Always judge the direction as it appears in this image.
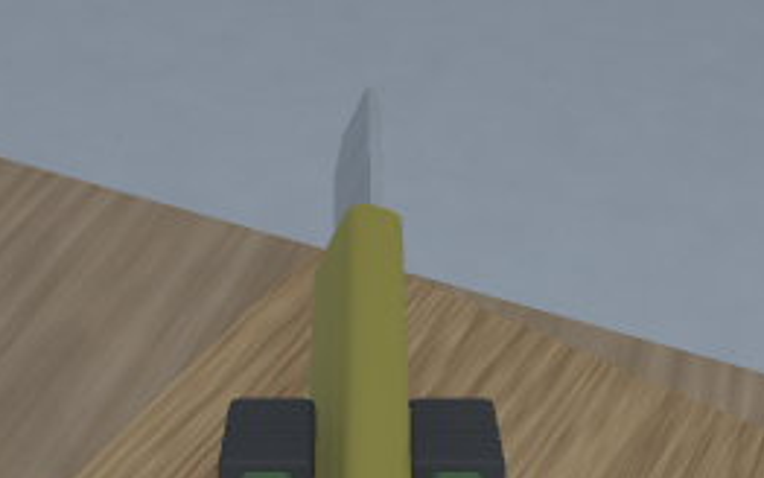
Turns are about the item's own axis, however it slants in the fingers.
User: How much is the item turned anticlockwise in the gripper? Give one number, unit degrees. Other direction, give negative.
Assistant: -22.1
